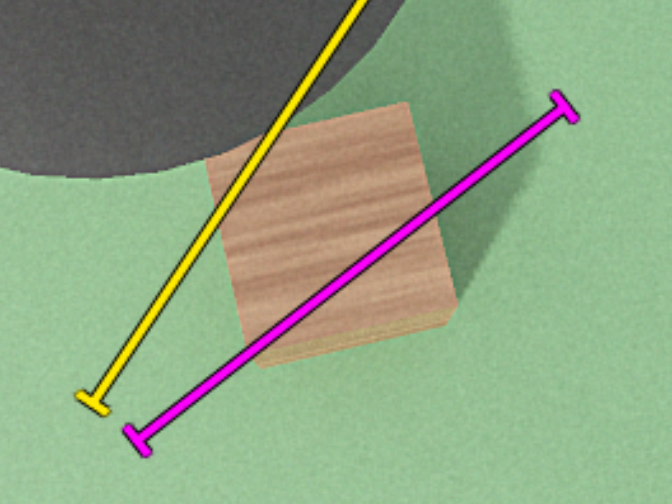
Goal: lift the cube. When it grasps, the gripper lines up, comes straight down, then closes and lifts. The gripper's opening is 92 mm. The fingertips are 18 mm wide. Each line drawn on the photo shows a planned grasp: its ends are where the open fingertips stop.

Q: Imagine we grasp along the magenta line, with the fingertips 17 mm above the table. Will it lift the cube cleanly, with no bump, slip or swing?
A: Yes
